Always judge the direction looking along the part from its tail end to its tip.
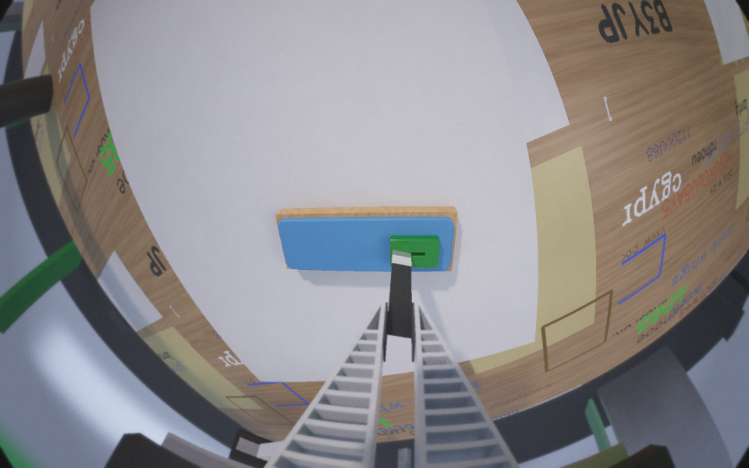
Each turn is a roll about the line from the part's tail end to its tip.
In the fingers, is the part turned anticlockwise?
No
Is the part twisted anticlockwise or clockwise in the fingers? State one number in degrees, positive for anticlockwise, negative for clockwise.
-13
